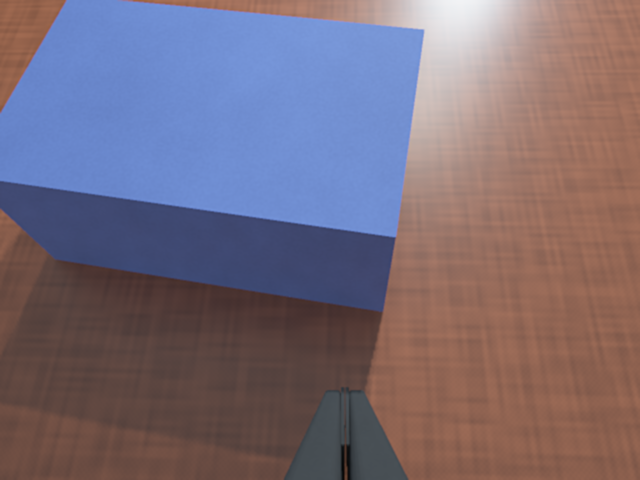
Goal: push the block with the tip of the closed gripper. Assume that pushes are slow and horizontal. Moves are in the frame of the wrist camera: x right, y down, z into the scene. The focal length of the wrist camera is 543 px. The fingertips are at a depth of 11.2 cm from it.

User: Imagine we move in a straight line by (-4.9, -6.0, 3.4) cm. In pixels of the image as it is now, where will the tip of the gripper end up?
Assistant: (155, 151)

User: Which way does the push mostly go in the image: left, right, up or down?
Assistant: up

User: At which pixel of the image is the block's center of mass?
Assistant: (225, 153)

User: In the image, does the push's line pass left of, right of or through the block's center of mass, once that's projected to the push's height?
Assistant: Left of it

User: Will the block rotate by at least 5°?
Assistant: Yes
